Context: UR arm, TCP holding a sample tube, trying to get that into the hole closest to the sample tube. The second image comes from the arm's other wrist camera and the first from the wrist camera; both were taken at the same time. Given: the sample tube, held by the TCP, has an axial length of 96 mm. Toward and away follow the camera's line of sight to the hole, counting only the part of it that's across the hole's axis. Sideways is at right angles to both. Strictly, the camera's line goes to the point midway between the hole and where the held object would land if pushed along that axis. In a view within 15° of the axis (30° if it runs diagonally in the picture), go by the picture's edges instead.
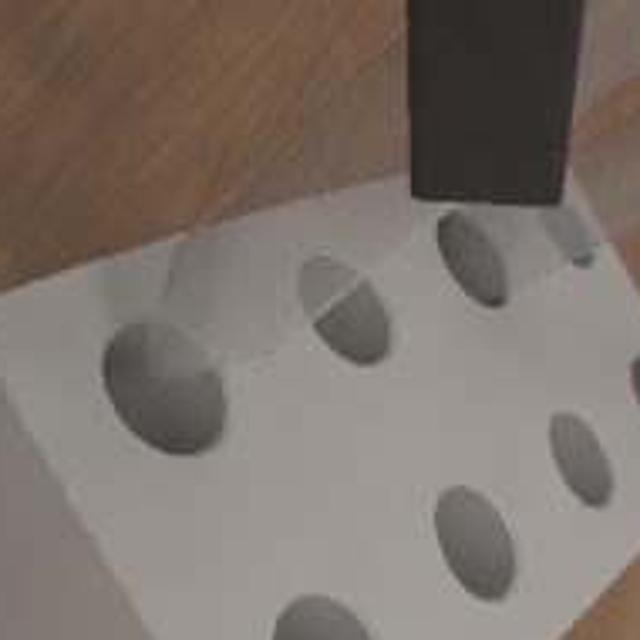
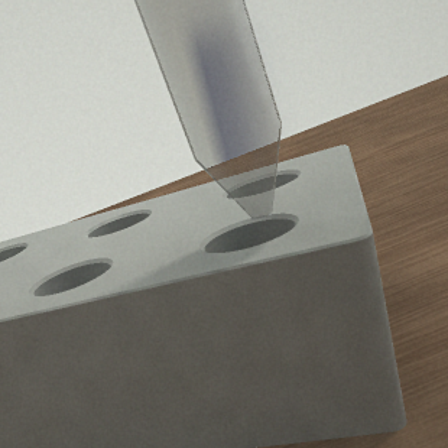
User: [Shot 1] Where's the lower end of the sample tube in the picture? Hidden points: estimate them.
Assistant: (158, 365)

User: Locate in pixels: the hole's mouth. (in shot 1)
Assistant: (170, 384)

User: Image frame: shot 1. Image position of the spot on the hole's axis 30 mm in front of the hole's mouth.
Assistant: (311, 284)

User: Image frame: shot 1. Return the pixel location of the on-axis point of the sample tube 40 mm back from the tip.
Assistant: (352, 185)

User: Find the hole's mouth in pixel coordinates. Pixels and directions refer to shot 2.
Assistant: (248, 232)

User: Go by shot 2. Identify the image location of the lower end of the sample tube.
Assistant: (261, 213)

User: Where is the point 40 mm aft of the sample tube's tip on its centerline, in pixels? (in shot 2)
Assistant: (199, 30)

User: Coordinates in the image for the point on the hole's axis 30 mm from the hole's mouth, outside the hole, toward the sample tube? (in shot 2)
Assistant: (213, 101)

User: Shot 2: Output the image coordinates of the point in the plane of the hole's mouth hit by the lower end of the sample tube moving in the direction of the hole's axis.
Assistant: (266, 231)

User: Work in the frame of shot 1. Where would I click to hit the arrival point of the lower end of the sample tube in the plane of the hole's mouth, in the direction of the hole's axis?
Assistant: (140, 378)

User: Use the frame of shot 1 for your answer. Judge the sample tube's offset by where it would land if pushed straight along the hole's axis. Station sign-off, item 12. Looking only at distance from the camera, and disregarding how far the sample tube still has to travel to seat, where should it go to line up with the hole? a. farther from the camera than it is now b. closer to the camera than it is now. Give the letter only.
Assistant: a

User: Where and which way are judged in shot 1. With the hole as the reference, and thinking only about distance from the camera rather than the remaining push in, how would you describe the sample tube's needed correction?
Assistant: Further from the camera

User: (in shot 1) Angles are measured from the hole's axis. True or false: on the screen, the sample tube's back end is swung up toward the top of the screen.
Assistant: True

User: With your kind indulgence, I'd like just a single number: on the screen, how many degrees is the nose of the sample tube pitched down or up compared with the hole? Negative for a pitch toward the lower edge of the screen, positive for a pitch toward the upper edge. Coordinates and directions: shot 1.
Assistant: -6°

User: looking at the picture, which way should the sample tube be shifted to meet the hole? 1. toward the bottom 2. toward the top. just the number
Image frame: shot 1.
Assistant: 1
